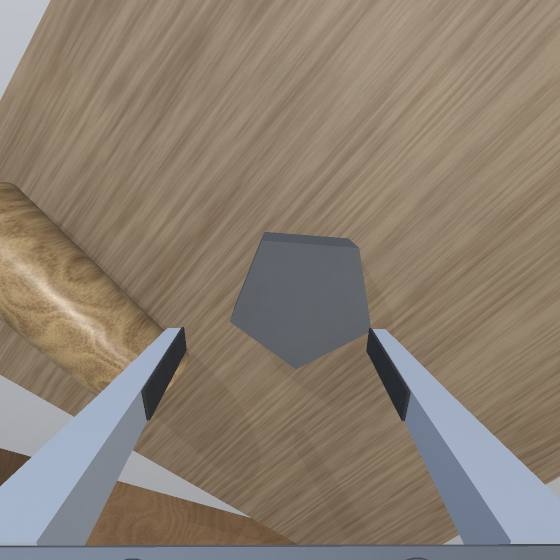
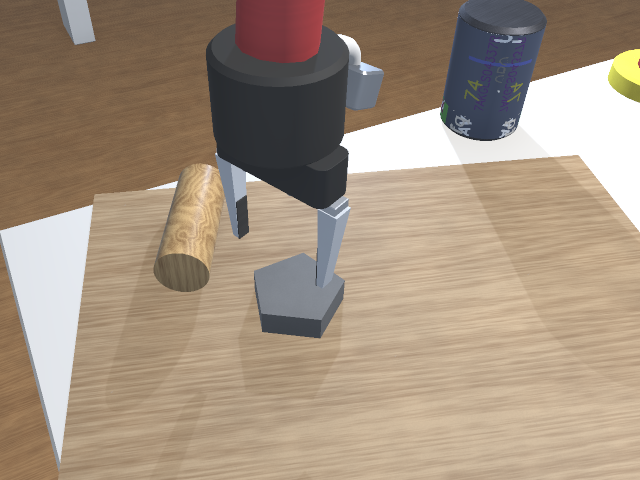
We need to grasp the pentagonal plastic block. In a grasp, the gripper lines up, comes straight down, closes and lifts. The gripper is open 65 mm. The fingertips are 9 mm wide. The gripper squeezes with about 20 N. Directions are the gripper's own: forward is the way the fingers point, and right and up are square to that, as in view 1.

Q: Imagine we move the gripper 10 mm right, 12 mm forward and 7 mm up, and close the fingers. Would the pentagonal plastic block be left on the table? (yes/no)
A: yes

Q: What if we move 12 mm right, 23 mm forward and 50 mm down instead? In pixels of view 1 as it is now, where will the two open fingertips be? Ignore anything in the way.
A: [234, 403] and [366, 403]

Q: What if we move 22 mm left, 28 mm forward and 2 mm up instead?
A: [154, 300] and [299, 301]
